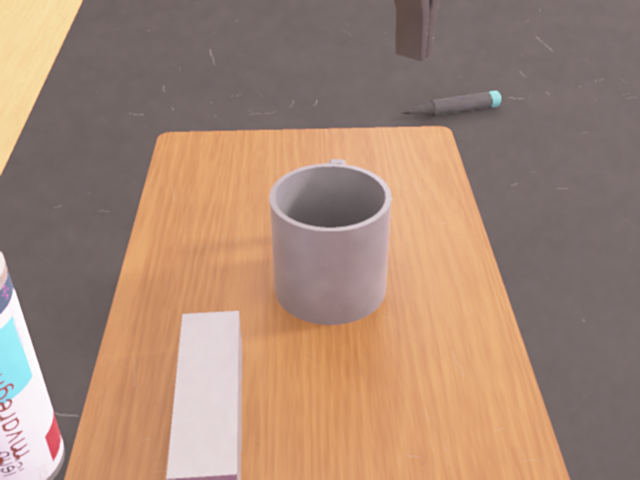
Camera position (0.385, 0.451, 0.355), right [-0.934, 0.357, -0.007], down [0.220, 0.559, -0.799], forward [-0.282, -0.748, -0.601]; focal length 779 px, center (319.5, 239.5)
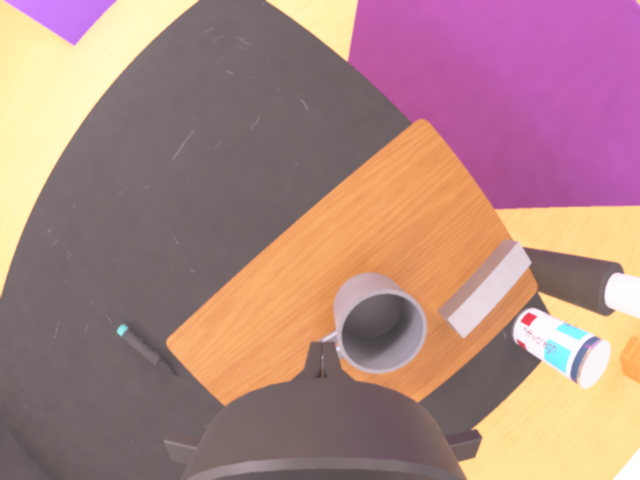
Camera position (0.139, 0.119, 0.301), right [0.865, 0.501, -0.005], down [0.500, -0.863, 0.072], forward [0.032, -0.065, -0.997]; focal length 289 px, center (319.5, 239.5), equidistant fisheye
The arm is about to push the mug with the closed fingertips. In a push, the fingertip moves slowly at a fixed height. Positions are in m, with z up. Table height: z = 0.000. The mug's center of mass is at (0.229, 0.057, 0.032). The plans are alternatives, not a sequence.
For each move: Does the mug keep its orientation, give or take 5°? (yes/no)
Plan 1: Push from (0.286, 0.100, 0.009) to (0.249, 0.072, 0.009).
yes
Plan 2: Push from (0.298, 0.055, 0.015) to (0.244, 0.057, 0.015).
yes
